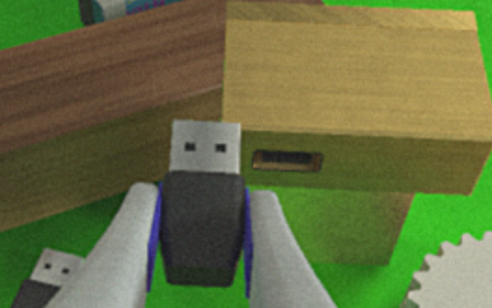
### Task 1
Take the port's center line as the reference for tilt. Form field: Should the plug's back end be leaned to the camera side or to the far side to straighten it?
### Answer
The back end should be leaned 7° to the camera side.
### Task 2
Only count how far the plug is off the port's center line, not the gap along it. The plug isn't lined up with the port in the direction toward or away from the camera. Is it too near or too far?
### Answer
Too near
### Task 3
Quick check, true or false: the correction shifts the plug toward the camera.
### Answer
False
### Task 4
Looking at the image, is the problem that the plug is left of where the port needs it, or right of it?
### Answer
It's left of it.
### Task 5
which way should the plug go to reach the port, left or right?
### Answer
right
